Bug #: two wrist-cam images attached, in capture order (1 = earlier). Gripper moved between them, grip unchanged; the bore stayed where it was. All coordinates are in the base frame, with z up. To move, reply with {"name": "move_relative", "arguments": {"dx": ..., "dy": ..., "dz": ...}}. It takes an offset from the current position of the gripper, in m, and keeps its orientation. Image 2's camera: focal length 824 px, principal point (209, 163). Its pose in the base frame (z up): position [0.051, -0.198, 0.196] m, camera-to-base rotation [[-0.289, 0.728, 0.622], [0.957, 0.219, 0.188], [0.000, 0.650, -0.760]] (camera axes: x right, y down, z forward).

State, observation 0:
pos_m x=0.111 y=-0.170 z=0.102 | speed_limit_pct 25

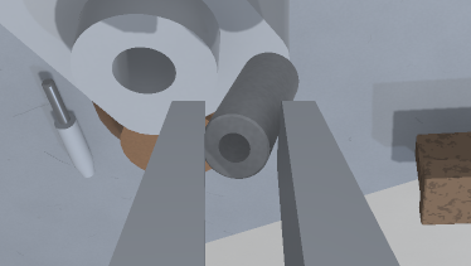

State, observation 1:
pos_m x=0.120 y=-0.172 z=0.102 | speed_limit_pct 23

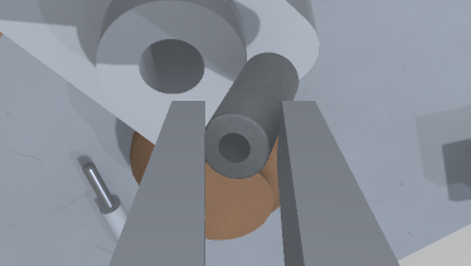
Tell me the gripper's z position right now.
0.102
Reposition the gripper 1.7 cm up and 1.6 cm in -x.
{"name": "move_relative", "arguments": {"dx": -0.016, "dy": 0.000, "dz": 0.017}}
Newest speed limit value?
23%
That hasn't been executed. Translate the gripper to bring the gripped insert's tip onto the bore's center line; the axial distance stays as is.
{"name": "move_relative", "arguments": {"dx": 0.004, "dy": -0.015, "dz": 0.000}}
